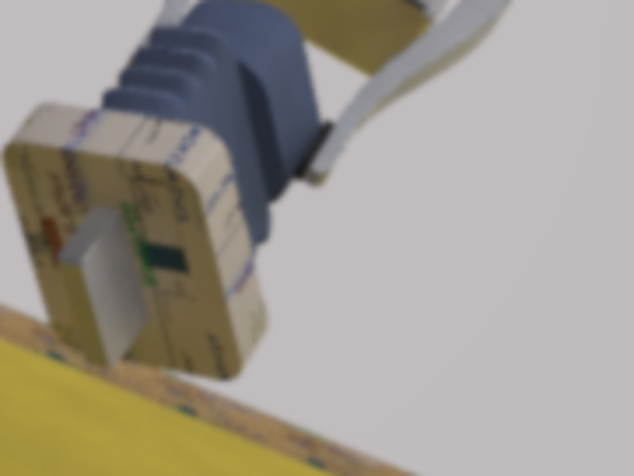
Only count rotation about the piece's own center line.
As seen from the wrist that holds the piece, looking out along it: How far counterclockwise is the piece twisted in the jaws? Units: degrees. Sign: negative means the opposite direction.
-31
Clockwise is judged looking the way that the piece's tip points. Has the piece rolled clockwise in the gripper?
Yes
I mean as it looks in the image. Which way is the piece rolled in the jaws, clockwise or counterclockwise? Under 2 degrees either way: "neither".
Counterclockwise
